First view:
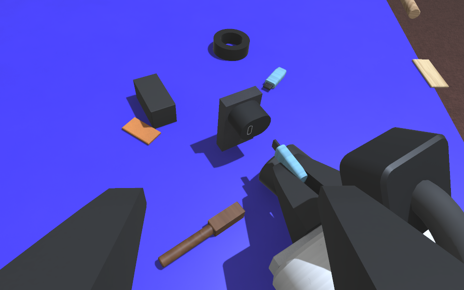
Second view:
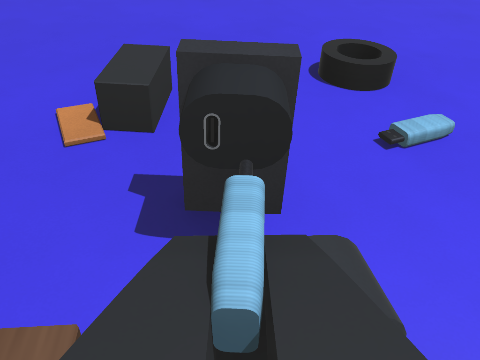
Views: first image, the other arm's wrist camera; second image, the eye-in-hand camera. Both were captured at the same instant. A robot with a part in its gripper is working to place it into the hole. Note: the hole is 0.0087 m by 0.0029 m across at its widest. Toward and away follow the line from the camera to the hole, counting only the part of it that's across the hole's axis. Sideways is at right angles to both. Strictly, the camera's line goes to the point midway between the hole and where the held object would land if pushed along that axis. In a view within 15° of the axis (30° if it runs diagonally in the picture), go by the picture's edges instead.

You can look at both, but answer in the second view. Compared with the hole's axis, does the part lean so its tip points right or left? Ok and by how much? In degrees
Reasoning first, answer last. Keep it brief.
Tip at (246, 176)
30 mm back along its center line: (237, 305)
If it were straight, that would be at (245, 305)
The difference has a component of 8.1 px left
At about 7.22 px/mm, that's 8.1 / 7.22 = 1.1 mm
Its tail end leans asin(1.1 / 30) = 2° that way, so its tip points right
Answer: right, 2°
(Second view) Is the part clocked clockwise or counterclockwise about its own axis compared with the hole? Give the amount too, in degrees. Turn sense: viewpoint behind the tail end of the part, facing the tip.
counterclockwise, 3°
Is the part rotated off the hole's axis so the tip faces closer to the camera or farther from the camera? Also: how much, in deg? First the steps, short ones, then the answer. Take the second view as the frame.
If it were straight, the part would be seen about 37° from end-on
It's seen about 37° from end-on
Its tail end leans 37 - 37 = 0°
Answer: 0°
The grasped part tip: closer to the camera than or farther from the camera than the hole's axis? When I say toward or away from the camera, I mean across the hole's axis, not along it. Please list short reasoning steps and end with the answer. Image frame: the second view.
The second view: tip at (246, 176), hole at (212, 131)
The first view: tip at (273, 142), hole at (249, 130)
Let g be the gap along the axis, d the offset away from the second view's camera, and s the offset to the right in the second view
s ≈ 8.0 mm
In the second view it looks 7.6 mm out along the axis: 0.51 g + 0.86 d - 0.07 s = 7.6
In the first view it looks 17.3 mm out along the axis: 0.87 g + 0.42 d + 0.27 s = 17.3
Solving: g = 18.0 mm, d = -1.2 mm
Answer: closer
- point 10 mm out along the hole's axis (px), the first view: (257, 139)
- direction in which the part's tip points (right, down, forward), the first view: [-0.48, -0.71, 0.51]
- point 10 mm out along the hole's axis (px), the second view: (208, 155)
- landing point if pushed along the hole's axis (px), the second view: (246, 129)
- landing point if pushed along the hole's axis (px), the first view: (259, 125)
